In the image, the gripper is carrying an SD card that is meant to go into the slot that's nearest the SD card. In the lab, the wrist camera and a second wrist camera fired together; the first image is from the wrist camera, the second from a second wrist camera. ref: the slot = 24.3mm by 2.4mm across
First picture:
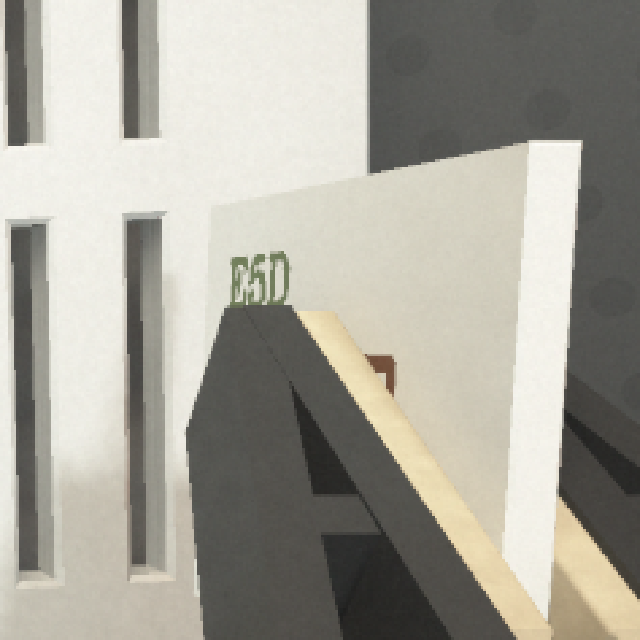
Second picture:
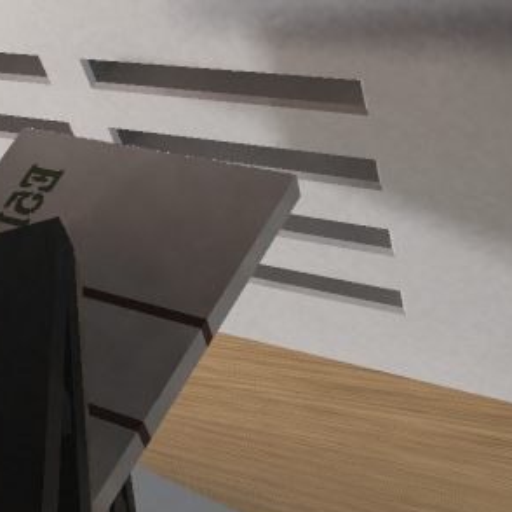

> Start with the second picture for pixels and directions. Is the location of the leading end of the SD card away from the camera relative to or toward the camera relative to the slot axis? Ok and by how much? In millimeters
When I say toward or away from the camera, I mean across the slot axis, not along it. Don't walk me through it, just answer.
toward, 0.7 mm
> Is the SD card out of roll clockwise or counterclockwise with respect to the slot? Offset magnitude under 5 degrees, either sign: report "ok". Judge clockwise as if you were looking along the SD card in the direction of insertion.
ok
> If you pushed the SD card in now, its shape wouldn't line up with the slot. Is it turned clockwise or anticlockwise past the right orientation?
It's turned clockwise past it.
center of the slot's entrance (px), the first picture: (148, 399)
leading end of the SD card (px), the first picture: (217, 403)
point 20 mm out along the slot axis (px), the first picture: (281, 414)
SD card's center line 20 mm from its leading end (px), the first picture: (385, 422)
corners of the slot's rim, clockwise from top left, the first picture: (127, 219), (163, 217), (169, 574), (133, 576)
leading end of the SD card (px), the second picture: (153, 157)
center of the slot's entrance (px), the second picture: (213, 84)
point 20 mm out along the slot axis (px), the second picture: (84, 275)
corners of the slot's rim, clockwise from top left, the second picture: (84, 62), (357, 84), (362, 110), (93, 85)
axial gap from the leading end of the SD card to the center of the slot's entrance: 8.9 mm
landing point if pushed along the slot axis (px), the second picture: (209, 74)
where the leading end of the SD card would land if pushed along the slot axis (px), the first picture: (163, 397)
